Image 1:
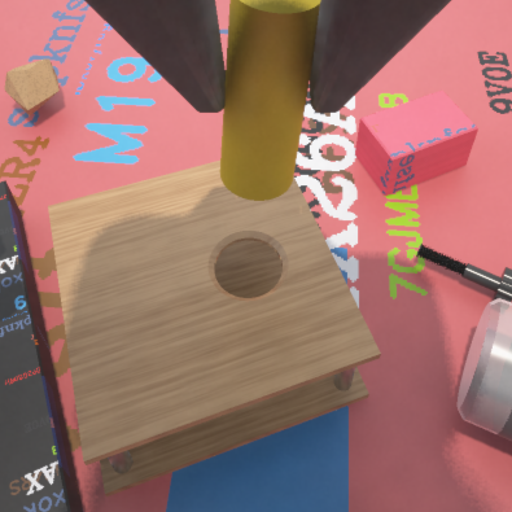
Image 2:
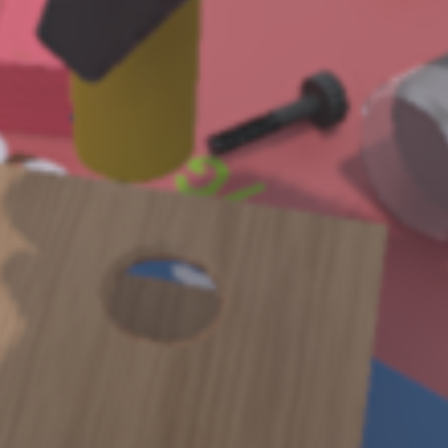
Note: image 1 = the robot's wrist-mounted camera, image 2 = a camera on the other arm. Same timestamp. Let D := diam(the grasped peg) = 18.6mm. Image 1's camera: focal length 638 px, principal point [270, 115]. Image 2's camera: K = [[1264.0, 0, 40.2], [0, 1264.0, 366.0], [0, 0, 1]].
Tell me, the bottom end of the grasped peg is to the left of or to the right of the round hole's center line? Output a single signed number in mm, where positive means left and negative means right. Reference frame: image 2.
6.5
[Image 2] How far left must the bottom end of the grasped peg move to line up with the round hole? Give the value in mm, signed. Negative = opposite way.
-6.5
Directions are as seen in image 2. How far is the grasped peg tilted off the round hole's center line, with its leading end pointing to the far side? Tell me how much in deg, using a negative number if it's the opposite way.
-7
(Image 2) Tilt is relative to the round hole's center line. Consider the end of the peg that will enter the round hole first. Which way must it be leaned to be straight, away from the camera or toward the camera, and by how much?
Away from the camera, 7°
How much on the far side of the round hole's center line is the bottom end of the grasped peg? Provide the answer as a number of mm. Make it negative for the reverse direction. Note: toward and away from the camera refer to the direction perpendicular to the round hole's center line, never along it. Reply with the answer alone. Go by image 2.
6.1
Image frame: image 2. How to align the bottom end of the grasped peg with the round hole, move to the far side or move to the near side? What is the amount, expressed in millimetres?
Near side, 6.1 mm
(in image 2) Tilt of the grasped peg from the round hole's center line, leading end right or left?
Right
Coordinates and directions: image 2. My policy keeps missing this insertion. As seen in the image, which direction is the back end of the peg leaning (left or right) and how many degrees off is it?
Left, 2 degrees
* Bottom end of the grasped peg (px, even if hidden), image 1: [256, 178]
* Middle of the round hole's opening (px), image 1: [248, 264]
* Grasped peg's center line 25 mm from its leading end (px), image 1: [264, 102]
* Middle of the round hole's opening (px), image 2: [165, 293]
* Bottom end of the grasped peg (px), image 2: [134, 153]
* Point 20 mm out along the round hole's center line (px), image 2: [172, 214]
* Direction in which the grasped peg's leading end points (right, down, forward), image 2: [0.05, 0.66, 0.75]
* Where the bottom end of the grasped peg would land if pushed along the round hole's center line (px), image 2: [129, 262]
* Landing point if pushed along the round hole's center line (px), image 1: [257, 237]
